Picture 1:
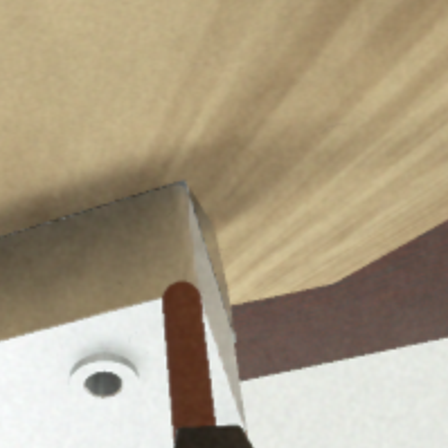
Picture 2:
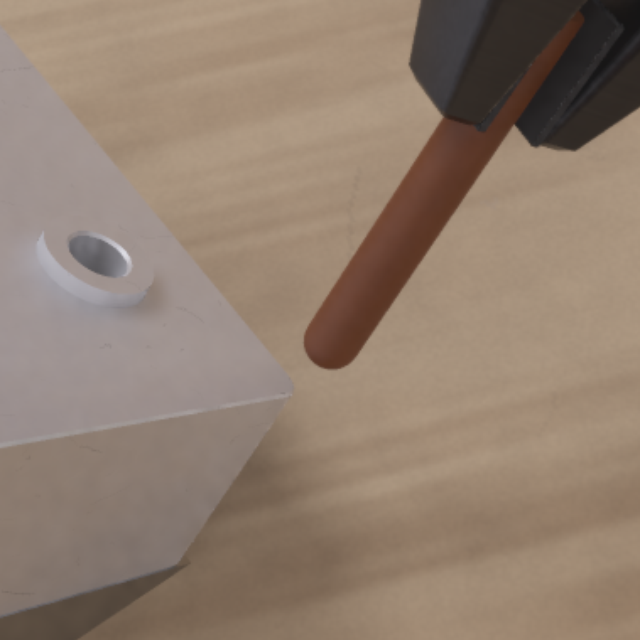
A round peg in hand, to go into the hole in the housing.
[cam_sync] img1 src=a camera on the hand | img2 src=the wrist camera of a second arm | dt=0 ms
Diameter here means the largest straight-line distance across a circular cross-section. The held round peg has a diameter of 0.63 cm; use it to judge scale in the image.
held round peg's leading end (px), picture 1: (180, 287)
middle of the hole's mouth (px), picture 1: (103, 384)
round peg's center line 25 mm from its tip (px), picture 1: (192, 407)
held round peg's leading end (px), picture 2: (318, 361)
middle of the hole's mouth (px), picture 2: (99, 253)
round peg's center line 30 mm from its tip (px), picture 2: (461, 146)
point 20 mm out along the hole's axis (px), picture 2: (182, 104)
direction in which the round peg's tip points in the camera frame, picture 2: [-0.48, 0.74, 0.48]
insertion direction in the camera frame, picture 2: [-0.49, 0.74, 0.47]
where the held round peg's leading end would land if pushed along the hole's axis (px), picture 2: (318, 362)
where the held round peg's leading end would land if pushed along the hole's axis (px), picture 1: (180, 286)
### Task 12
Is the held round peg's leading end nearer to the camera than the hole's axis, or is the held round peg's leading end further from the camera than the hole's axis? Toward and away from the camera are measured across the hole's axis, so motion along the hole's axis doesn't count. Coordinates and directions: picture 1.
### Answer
nearer
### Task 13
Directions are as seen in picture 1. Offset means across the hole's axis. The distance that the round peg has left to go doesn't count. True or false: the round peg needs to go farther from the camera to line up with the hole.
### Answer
True
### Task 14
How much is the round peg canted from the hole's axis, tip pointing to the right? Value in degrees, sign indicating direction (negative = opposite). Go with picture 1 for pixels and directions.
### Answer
0
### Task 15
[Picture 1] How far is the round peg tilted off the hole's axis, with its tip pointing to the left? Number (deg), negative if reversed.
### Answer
0
